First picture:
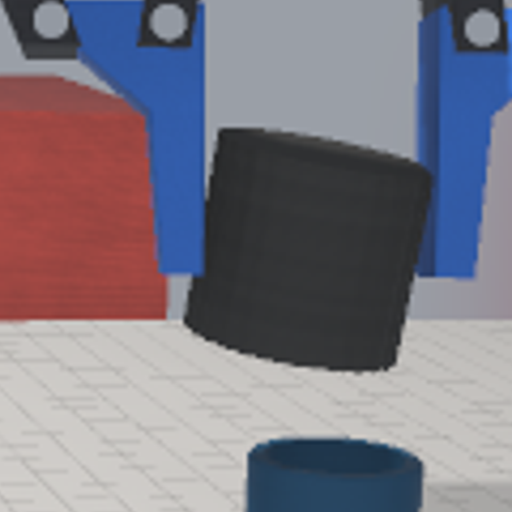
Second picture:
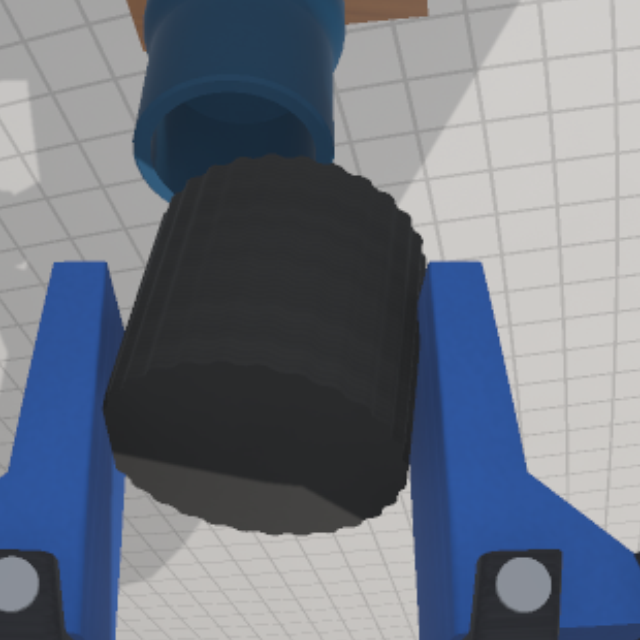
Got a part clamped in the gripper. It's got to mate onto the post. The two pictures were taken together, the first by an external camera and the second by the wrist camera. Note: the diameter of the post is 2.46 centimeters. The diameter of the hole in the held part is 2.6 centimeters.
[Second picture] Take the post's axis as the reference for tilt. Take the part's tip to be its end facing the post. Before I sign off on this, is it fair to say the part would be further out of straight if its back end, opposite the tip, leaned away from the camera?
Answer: No
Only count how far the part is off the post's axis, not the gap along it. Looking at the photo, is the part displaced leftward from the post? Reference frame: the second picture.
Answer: No
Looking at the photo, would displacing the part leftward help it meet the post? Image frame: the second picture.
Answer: Yes
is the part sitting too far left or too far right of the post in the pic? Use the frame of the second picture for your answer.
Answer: too far right
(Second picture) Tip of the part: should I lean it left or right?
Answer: Left.
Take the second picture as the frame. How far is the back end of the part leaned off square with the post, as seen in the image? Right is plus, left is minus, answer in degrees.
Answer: -7°
